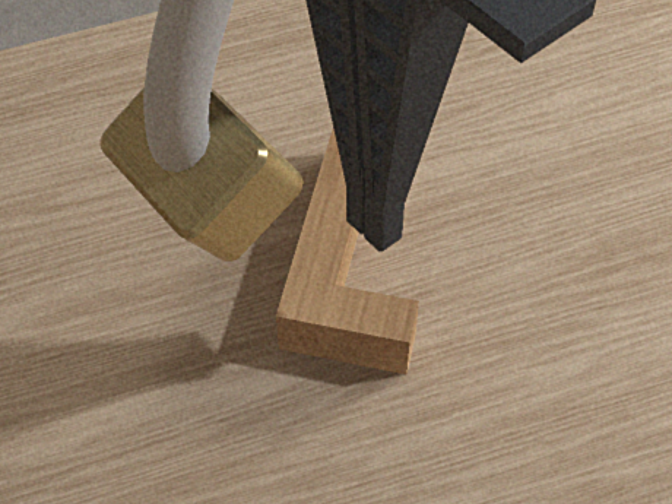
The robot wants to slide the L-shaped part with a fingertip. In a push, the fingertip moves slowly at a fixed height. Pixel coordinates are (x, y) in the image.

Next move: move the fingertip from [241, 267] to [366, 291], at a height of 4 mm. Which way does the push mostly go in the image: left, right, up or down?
right

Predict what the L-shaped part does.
It slides, and turns counterclockwise by about 35° (seen from above).
